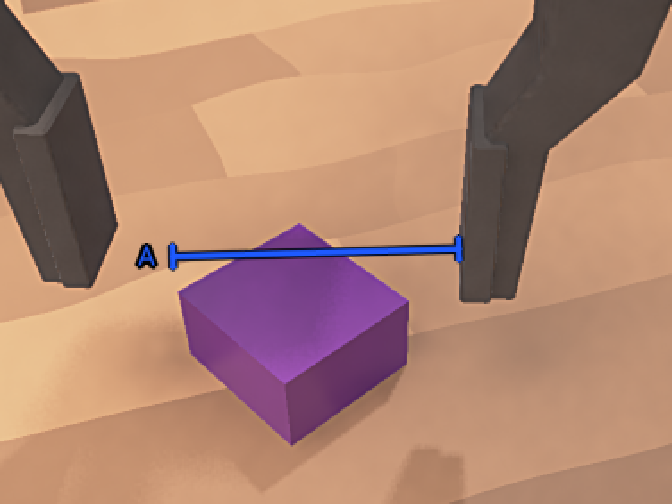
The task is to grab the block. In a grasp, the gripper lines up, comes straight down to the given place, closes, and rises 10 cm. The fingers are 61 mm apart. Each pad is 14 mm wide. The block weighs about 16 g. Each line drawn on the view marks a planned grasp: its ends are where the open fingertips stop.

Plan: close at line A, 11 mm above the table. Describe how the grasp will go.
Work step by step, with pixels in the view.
Open fingertips: [172, 256] and [458, 248]
Way in: clear.
The fingers overlap it by 7 mm from their tips.
They meet a corner or a slope.
That's too steep for friction to hold.
Answer: It slips out as the fingers close.
